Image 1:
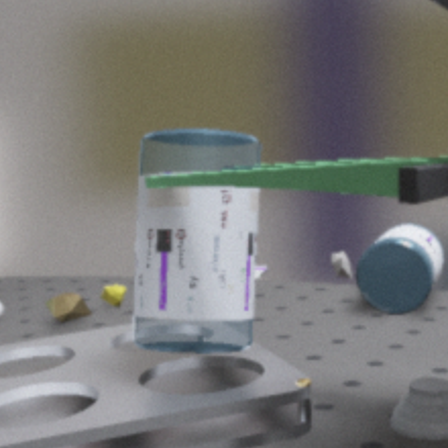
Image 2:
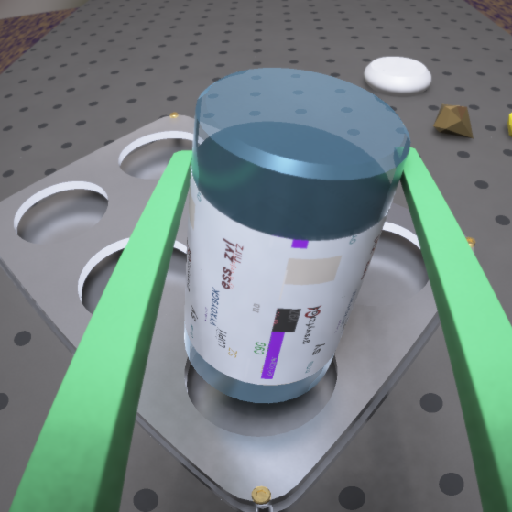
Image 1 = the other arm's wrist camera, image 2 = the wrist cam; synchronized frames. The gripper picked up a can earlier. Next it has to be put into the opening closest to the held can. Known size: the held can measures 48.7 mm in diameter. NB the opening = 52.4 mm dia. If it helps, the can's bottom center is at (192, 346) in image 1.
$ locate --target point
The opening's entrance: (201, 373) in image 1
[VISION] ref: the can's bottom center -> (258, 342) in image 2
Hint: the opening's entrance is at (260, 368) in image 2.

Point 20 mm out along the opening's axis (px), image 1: (197, 326)

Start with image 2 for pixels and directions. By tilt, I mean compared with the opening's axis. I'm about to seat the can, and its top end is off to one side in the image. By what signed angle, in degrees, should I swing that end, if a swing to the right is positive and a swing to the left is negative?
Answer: -11°

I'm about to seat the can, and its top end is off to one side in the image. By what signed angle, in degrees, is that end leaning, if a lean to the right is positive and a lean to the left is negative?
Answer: 11°
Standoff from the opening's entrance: 11.1 mm
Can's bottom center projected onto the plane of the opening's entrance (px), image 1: (194, 372)
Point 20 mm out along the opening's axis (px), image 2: (256, 334)

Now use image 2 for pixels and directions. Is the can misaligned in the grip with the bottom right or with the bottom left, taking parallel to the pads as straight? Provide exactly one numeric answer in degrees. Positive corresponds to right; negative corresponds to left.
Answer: -11

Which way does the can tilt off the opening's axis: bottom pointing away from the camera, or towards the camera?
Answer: Away
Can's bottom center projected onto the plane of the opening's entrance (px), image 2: (260, 360)

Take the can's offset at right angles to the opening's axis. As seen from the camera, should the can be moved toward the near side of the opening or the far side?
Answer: near
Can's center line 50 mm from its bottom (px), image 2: (281, 229)
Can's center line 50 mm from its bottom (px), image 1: (197, 224)
